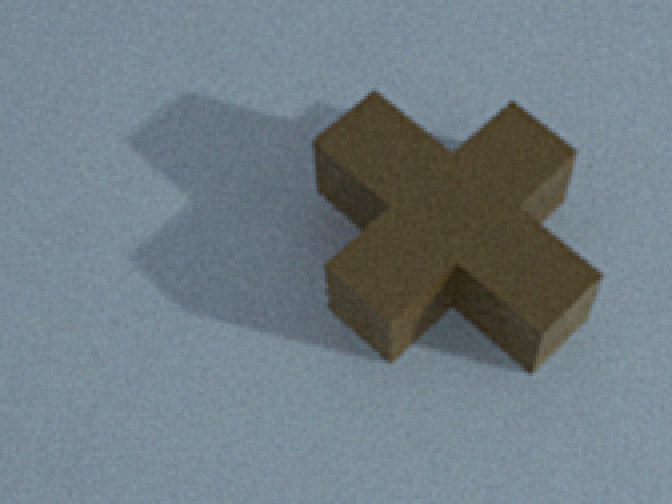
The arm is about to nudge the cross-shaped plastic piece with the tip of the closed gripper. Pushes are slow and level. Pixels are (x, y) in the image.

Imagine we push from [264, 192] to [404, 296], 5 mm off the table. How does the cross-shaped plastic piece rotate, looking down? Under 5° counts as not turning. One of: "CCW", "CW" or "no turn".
CCW
